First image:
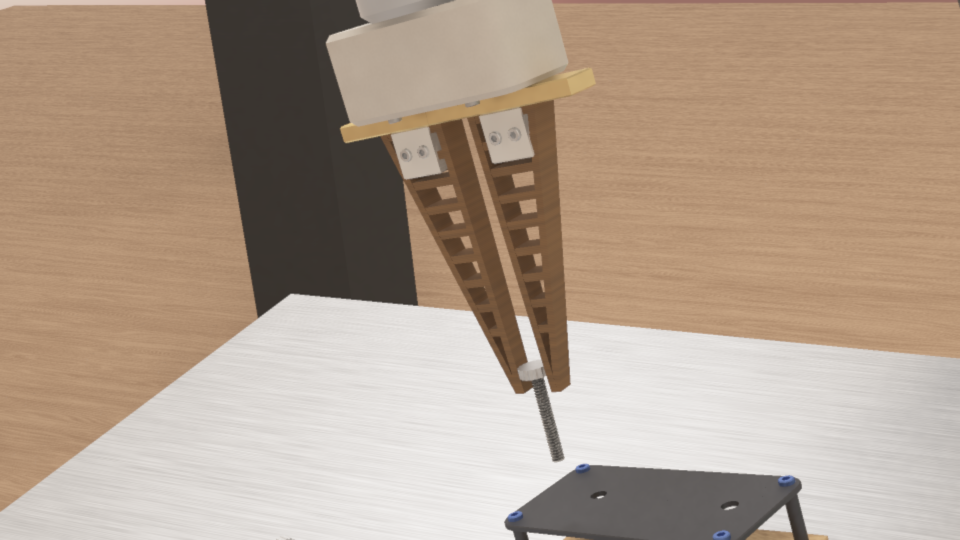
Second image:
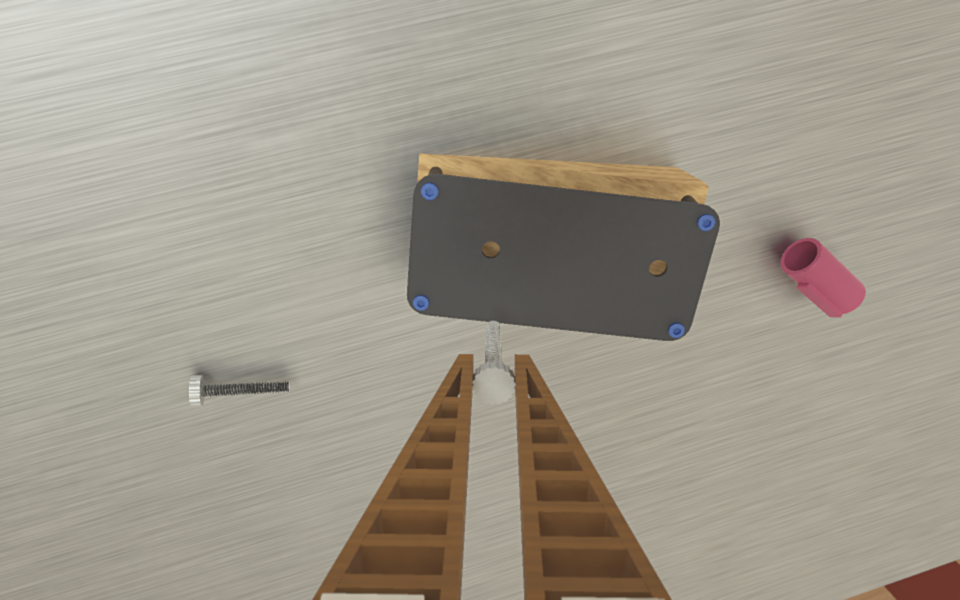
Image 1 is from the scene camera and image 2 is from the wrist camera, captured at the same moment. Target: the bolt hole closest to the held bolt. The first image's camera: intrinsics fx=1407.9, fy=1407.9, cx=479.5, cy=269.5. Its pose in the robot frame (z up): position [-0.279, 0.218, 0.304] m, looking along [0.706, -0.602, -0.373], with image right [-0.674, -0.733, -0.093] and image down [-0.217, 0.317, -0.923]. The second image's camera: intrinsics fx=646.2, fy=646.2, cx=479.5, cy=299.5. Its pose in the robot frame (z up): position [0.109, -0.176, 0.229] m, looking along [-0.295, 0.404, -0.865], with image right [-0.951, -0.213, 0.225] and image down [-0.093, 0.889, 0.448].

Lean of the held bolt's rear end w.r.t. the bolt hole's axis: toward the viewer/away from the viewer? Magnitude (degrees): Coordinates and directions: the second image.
toward, 1.4°
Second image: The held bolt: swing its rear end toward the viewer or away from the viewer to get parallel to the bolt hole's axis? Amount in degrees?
away, 1.4°
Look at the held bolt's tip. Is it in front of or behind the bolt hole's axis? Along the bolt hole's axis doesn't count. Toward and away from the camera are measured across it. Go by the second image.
behind
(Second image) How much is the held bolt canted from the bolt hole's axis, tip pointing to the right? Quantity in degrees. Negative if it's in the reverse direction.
-0.7
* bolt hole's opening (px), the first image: (598, 494)
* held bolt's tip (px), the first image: (558, 459)
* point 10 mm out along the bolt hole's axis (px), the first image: (591, 470)
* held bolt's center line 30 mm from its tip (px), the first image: (538, 381)
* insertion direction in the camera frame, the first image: [0.28, 0.94, 0.20]
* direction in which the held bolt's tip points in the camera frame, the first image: [0.25, 0.95, 0.19]
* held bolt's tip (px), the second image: (492, 327)
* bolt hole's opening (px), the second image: (490, 250)
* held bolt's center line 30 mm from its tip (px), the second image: (493, 374)
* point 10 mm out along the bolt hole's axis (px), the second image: (490, 261)
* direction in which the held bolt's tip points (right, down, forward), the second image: [0.01, -0.41, 0.91]
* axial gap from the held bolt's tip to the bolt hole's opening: 23 mm
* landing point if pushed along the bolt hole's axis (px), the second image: (493, 297)
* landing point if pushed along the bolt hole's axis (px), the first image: (575, 517)
